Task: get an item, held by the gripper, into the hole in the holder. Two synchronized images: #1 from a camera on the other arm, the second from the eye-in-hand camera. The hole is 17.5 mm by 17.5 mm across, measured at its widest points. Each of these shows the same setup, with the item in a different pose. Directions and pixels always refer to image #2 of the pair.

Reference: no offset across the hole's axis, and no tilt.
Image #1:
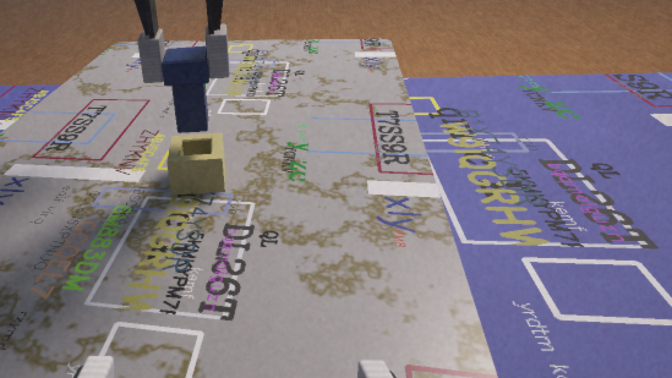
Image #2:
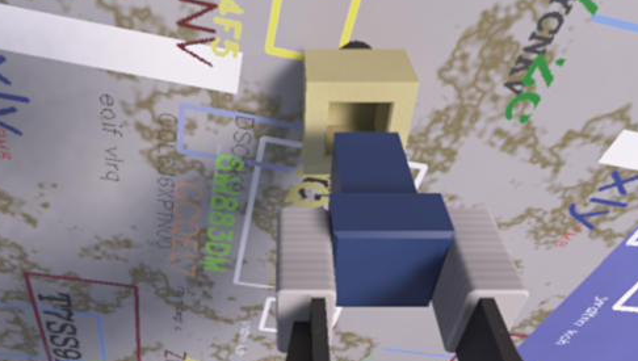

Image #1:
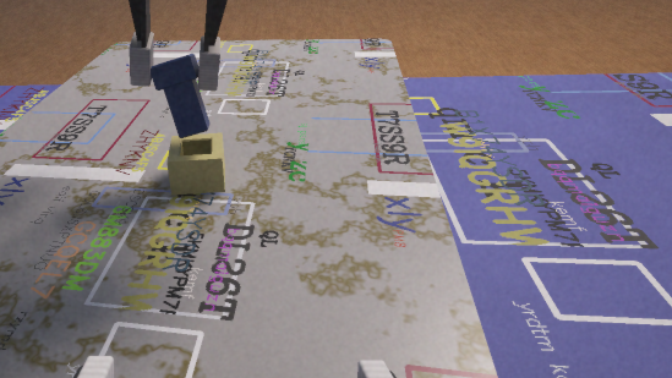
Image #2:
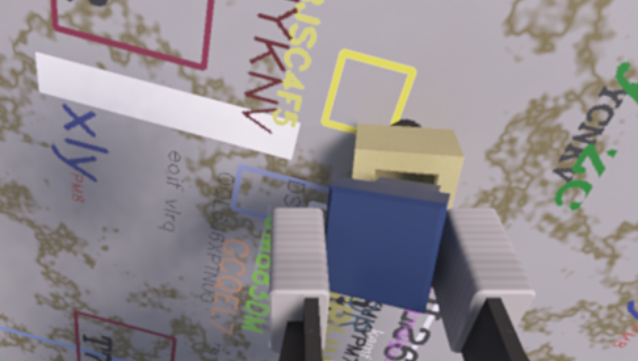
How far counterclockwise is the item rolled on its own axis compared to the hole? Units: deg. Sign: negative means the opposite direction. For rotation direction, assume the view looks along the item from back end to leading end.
0
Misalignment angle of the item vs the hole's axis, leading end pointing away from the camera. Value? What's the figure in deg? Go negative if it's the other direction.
19
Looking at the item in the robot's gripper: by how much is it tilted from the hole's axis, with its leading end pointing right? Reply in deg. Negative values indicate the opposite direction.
9
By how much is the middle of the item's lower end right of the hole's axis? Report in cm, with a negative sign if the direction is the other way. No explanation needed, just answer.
0.10

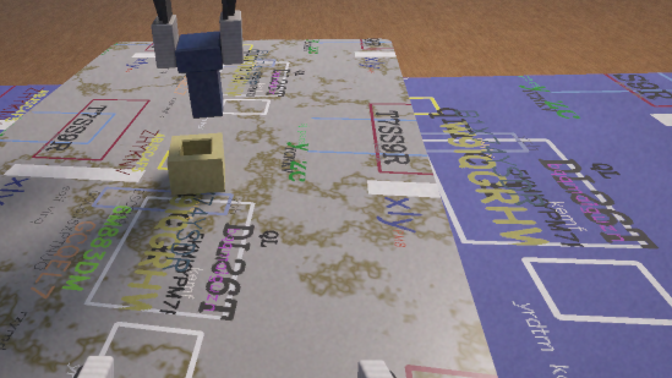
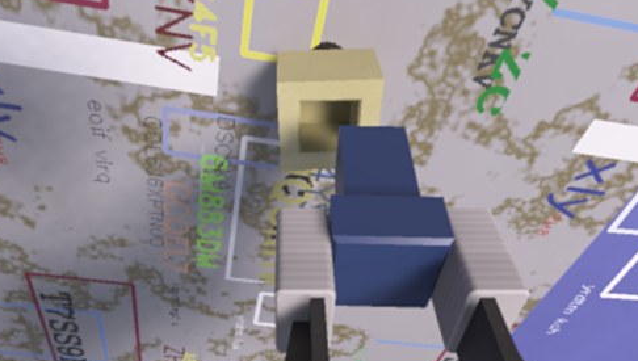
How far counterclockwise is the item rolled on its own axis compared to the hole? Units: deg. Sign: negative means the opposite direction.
-2
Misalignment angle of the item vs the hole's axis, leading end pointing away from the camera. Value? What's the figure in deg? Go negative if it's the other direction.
-4
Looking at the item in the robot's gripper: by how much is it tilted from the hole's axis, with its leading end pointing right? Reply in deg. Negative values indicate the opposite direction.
3
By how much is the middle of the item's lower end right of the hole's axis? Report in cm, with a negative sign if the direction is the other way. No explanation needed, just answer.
0.98

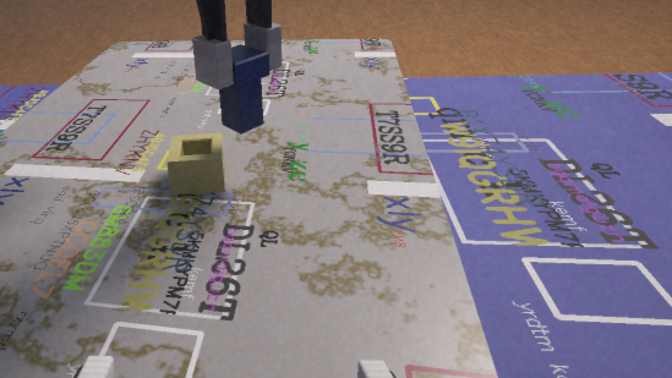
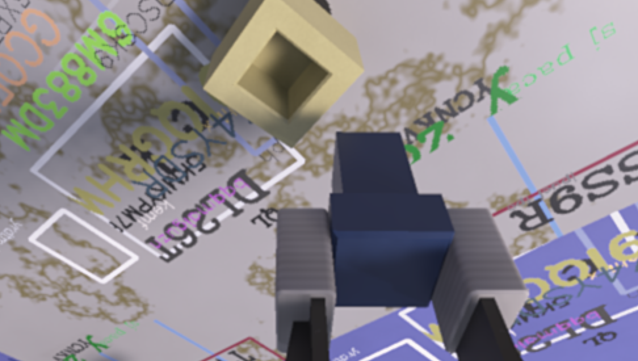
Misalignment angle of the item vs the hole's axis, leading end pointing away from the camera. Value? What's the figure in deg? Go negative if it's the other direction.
0
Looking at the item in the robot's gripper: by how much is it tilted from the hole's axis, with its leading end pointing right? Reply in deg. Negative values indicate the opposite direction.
0
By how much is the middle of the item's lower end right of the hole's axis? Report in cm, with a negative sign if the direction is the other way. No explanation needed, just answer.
1.96

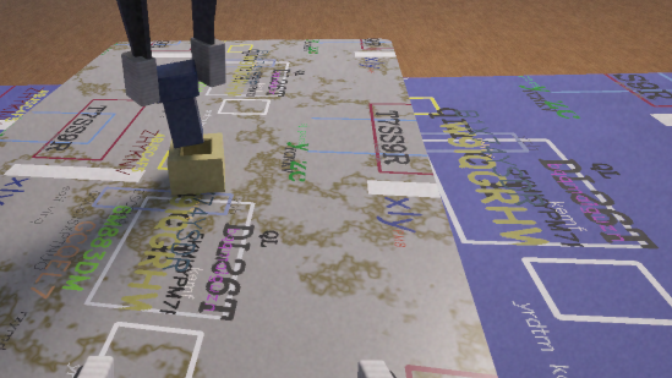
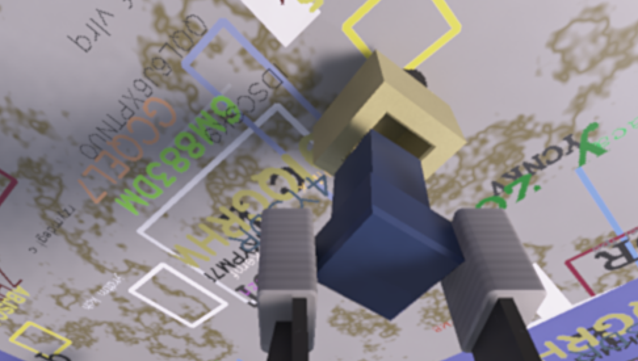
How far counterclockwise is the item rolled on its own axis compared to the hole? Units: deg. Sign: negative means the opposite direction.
3
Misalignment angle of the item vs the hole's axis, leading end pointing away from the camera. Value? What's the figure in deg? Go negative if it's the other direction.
5
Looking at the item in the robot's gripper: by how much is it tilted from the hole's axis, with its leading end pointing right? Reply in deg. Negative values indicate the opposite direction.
3
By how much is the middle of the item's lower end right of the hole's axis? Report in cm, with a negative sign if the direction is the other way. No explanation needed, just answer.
-0.38

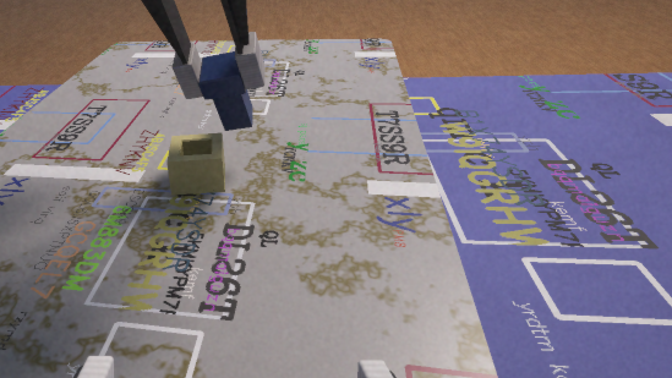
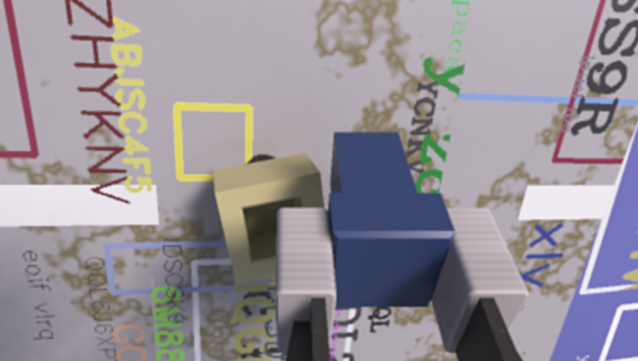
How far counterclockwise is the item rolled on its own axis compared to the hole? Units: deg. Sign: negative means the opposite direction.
-7
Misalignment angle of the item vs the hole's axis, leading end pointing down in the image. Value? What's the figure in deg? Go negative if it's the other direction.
-19
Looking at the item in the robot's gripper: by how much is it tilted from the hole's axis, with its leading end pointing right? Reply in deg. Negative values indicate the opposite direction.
9
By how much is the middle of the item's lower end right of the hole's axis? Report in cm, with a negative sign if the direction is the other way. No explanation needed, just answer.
2.29
